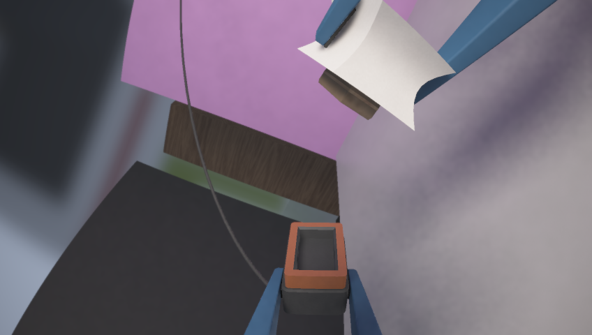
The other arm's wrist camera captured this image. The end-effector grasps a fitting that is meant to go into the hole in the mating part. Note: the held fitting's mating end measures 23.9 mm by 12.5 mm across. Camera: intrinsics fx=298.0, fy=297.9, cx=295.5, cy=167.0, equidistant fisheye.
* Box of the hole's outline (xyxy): [295, 227, 335, 268]
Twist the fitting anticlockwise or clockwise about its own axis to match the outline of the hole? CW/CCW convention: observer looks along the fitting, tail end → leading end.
Clockwise
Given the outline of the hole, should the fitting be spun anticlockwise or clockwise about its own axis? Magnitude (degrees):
Clockwise, 19°
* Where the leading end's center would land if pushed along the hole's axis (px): (335, 245)
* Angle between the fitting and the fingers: 19°
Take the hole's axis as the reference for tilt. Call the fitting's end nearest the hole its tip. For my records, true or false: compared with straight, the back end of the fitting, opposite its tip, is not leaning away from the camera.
False
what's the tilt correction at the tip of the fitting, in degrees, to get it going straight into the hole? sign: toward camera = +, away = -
-6°
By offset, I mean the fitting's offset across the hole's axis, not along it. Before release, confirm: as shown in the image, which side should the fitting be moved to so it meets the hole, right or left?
Left
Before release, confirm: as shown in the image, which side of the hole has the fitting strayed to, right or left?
Right
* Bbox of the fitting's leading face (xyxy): [318, 82, 367, 120]
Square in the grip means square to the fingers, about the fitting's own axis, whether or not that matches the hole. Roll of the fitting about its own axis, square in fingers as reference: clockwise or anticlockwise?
Anticlockwise
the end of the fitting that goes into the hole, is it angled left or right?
left
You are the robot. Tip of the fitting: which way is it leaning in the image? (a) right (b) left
b
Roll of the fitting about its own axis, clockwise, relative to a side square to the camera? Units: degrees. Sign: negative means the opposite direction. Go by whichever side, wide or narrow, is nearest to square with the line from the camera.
-28
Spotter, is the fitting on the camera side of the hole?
No
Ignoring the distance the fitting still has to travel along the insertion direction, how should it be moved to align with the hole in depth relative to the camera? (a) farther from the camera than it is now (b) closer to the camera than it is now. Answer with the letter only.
b
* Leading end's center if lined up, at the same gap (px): (317, 100)
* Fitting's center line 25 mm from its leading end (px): (382, 40)
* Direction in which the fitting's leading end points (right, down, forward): [-0.54, 0.77, 0.33]
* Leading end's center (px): (341, 99)
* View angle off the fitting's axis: 86°
